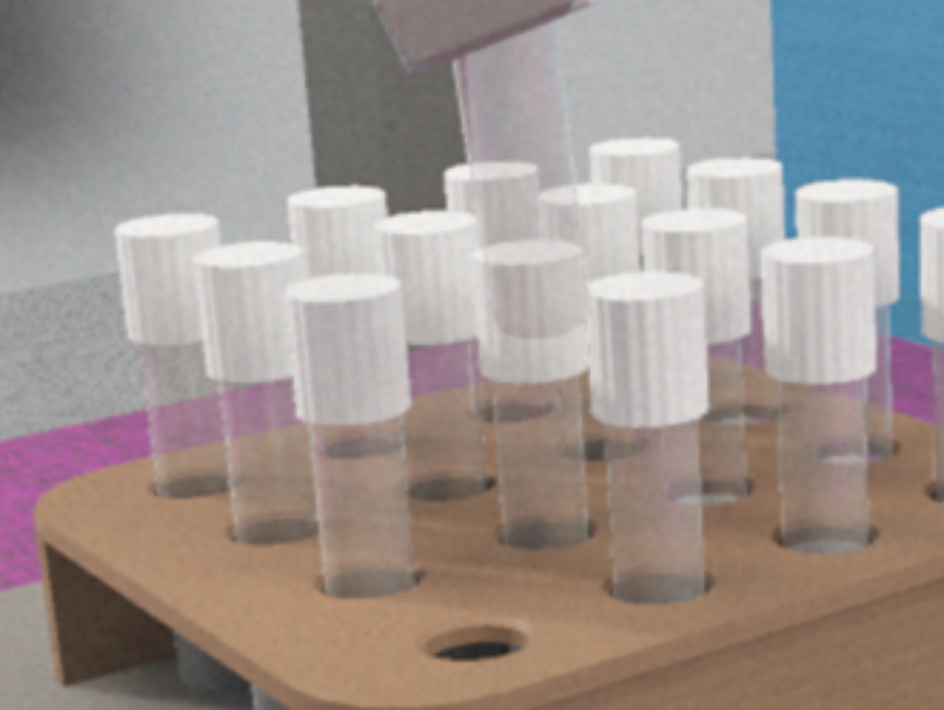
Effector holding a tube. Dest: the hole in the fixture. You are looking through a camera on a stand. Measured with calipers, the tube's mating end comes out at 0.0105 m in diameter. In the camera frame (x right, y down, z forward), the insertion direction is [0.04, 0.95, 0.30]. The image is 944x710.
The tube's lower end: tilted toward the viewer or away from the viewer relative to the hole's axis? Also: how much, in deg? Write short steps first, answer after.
If it were straight, the tube would be seen about 76° from end-on
It's seen about 62° from end-on
Its tail end leans 76 - 62 = 14° toward the viewer, so its lower end points away from the viewer
=> away, 14°

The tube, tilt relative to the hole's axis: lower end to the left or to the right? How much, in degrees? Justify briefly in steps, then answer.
Lower end at (543, 317)
20 mm back along its center line: (518, 143)
If it were straight, that would be at (530, 128)
The difference has a component of 14.4 px to the left
At about 9.85 px/mm, that's 14.4 / 9.85 = 1.5 mm
Its tail end leans asin(1.5 / 20) = 4° that way, so its lower end points to the right
=> right, 4°

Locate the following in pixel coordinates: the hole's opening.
(475, 637)

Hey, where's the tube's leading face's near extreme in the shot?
(546, 338)

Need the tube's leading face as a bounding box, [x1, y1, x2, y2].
[499, 296, 587, 339]

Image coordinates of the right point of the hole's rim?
(528, 633)

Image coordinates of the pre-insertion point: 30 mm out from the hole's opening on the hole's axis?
(455, 374)

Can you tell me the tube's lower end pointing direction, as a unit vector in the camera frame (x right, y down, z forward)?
[0.09, 0.85, 0.53]

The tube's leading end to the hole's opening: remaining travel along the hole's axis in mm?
35.7 mm

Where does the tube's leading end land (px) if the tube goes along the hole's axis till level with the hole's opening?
(564, 632)

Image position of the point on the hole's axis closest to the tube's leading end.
(451, 322)
